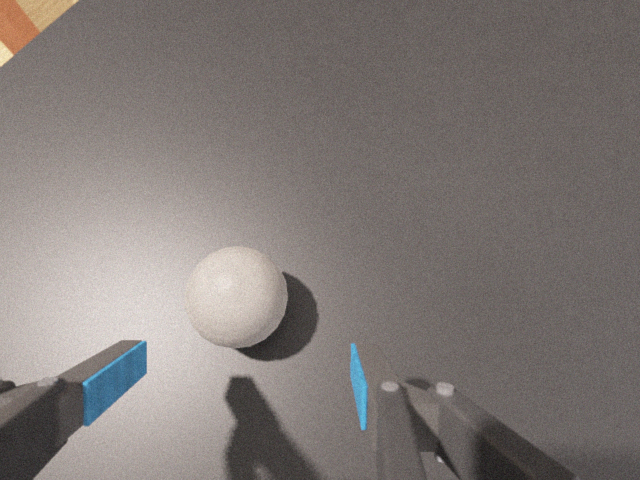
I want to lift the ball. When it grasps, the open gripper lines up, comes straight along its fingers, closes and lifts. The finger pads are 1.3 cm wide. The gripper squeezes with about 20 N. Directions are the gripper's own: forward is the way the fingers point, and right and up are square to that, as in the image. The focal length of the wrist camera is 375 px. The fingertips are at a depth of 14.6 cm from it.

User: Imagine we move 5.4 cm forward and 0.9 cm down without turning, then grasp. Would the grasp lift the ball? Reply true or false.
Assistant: false

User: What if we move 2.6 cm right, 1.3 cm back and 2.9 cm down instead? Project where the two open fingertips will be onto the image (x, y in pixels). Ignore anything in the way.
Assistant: (205, 451) and (424, 453)
